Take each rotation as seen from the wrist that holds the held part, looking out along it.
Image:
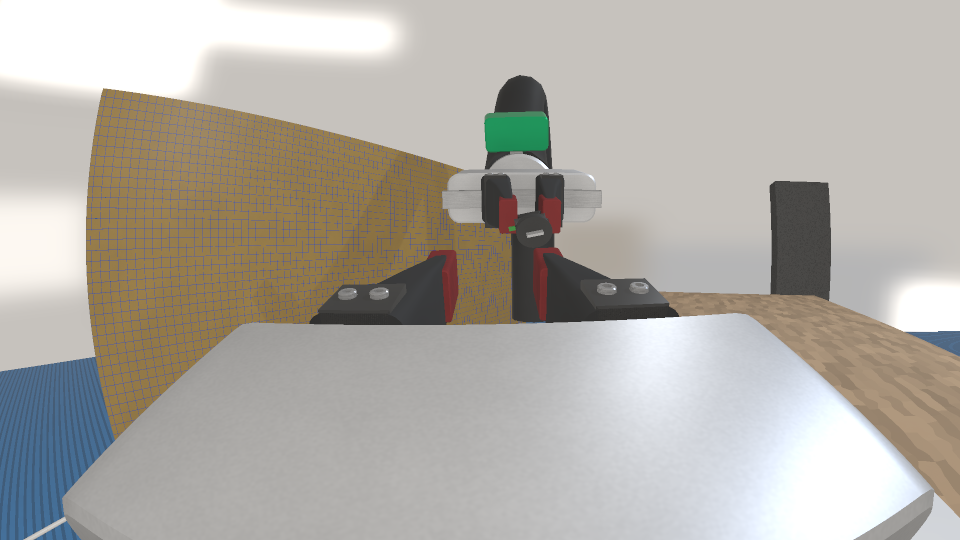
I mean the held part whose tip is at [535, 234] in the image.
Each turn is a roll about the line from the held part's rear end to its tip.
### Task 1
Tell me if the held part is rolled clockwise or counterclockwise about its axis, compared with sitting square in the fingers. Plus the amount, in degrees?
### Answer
Clockwise, 11.3°
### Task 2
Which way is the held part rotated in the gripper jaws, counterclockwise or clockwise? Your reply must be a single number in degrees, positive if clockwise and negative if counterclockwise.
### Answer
+11.3
